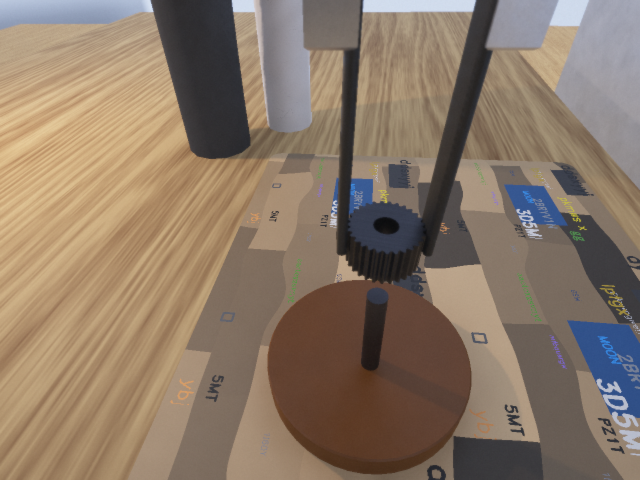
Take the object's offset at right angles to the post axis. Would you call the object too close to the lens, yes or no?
No

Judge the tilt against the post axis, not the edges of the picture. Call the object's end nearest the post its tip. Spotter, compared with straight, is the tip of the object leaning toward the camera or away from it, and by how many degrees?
Away from the camera, 2.9°

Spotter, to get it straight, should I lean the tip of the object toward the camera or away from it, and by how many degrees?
Toward the camera, 2.9°

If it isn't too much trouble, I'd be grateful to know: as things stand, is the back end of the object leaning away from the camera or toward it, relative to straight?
Toward
